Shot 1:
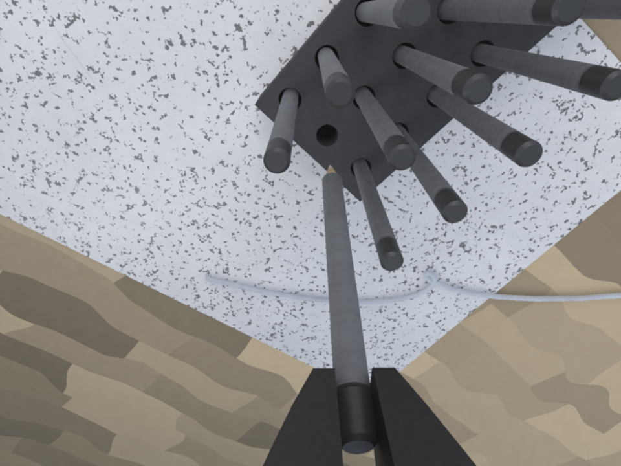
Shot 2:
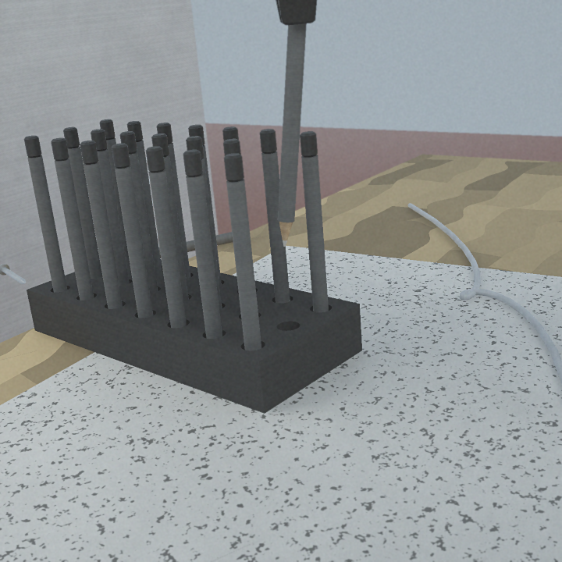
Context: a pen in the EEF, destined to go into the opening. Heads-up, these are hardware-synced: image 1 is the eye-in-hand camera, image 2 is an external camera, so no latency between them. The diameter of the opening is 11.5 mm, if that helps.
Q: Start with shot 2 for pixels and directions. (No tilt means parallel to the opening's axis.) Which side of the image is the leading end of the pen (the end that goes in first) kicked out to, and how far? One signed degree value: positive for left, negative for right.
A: 8°
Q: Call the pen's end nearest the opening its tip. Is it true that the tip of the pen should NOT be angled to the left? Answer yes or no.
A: yes
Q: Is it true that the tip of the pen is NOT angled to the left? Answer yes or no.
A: no
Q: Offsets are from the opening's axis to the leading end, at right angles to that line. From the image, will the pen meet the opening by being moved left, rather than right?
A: Yes
